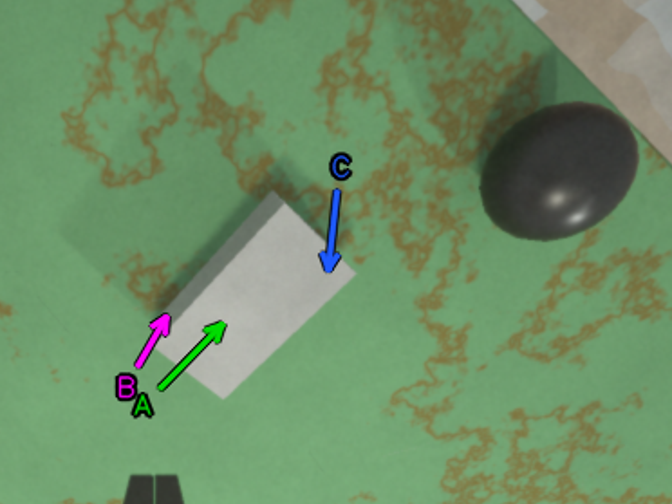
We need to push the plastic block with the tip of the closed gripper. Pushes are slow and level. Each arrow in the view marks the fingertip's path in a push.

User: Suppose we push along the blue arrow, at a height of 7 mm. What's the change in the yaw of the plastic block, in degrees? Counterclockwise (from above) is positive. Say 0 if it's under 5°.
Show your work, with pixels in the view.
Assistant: The push goes from (336, 191) to (328, 269).
In the view, it goes mostly down.
The center of mass is at (246, 300). Projected to the push's height, it's at (244, 294).
The push's line passes right of the center of mass.
Pushing down, right of the center of mass, turns it clockwise.
Answer: -20
